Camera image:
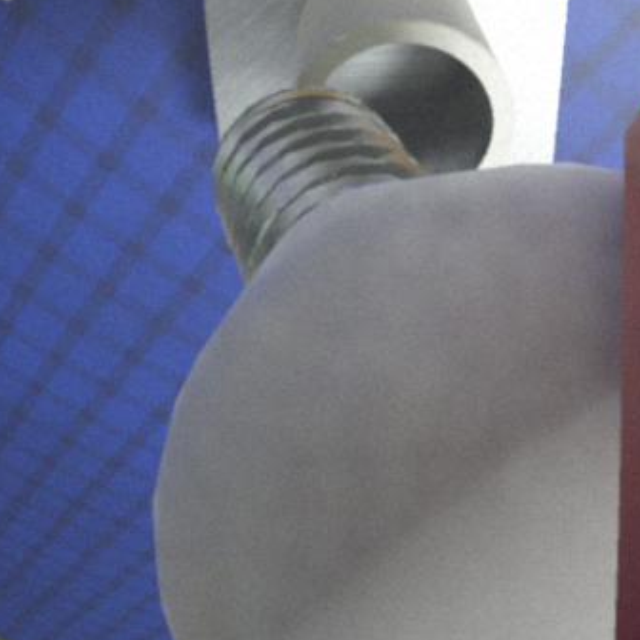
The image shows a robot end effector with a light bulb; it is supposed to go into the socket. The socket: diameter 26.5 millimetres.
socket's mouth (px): (402, 129)
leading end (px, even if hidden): (300, 168)
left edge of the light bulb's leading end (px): (217, 185)
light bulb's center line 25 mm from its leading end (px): (368, 280)
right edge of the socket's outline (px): (494, 126)
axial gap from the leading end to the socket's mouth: 5.4 mm
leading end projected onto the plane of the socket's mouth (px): (302, 148)
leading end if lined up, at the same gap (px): (406, 149)
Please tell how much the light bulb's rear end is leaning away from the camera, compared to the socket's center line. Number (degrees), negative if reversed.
0
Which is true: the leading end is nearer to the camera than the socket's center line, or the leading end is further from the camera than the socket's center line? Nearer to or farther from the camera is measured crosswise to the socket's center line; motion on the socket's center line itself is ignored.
further
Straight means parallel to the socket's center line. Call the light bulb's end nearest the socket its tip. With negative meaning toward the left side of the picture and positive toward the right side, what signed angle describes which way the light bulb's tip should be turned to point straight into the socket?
+19°
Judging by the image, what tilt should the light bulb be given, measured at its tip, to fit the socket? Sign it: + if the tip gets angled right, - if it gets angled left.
19°
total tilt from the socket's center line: 19°
